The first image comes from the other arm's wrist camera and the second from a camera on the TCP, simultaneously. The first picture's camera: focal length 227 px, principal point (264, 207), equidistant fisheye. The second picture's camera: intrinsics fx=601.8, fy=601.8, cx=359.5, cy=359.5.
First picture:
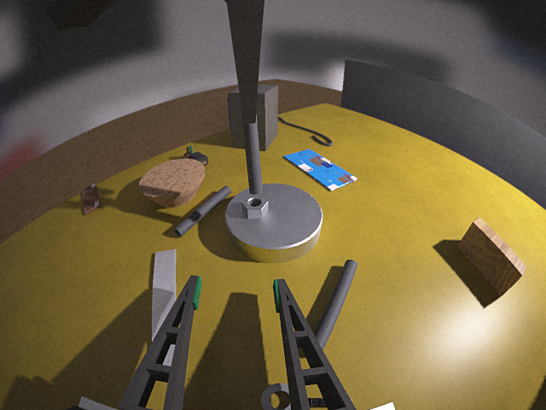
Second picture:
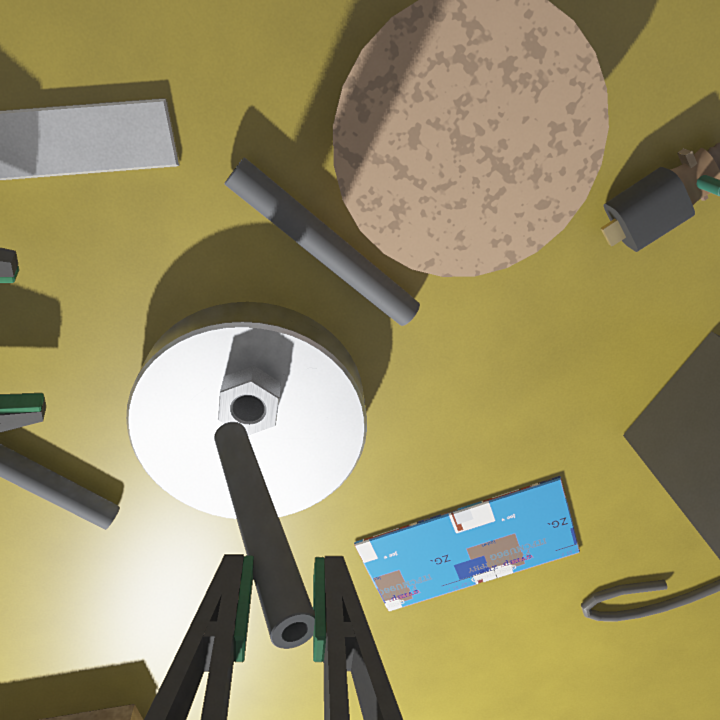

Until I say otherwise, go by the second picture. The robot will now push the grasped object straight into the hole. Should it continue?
Not yet. Swing the grasped object's rear end 16.2 degrees to the left and 4.4 degrees further from the camera, pivoting on its tip. Shift the grasped object 3.7 mm to the right and 1.9 mm nearer to the camera. Then guide it straight in.
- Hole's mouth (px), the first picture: (254, 201)
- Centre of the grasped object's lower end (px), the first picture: (256, 192)
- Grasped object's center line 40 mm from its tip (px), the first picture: (251, 136)
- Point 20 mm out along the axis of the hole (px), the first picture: (253, 180)
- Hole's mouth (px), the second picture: (248, 409)
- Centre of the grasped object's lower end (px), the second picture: (230, 435)
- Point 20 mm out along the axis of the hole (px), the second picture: (241, 449)
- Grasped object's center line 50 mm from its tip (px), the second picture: (271, 559)
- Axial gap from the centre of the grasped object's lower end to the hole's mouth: 12.0 mm
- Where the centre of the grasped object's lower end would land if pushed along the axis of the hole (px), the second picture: (235, 412)
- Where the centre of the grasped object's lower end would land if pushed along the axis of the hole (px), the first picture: (256, 205)
